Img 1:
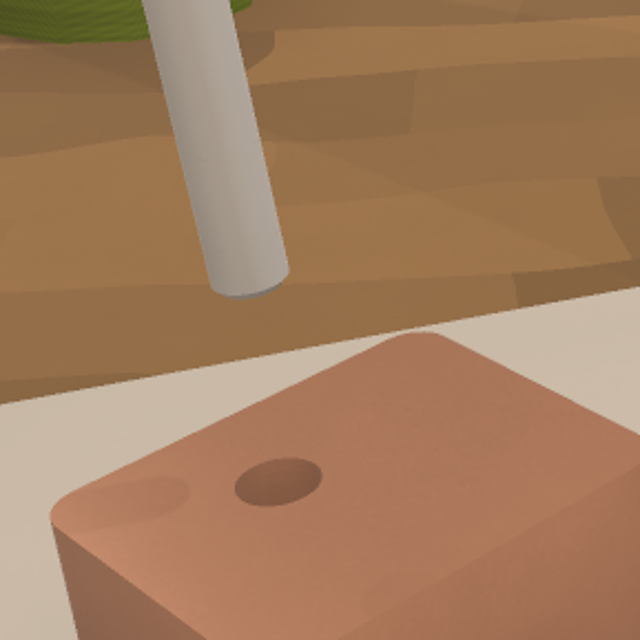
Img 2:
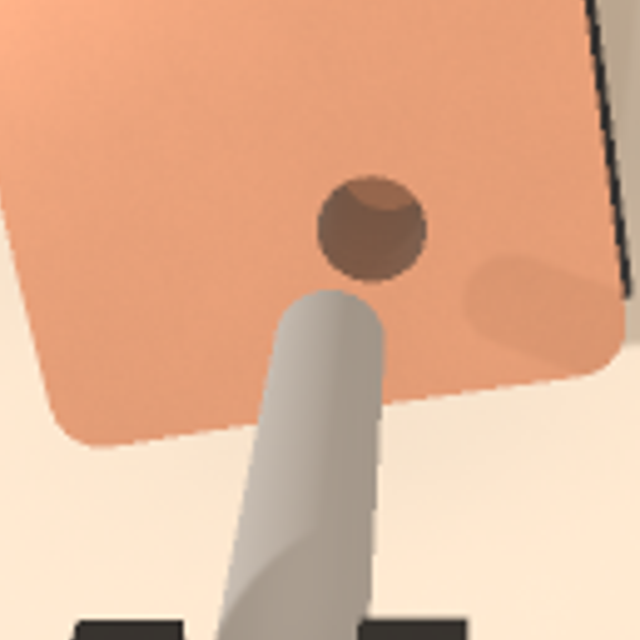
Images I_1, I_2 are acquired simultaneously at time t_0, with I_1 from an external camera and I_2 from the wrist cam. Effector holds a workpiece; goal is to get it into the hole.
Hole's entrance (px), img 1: (278, 481)
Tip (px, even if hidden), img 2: (330, 336)
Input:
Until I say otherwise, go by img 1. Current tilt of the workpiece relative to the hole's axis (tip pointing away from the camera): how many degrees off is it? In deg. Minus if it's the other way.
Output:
-3
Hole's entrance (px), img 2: (371, 229)
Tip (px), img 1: (252, 286)
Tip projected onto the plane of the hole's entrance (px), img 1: (284, 467)
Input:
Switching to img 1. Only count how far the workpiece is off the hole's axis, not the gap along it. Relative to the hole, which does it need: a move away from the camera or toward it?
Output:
toward
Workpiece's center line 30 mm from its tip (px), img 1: (197, 52)
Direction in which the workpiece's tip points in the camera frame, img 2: [-0.05, -0.53, 0.85]
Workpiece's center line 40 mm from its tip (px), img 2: (301, 565)
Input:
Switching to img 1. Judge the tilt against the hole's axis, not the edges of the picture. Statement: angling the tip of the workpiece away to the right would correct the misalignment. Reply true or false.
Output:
false
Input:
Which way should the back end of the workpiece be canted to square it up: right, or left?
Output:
It should be canted right.
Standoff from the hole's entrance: 25.9 mm
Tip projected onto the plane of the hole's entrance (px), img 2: (352, 253)
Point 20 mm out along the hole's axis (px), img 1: (253, 341)
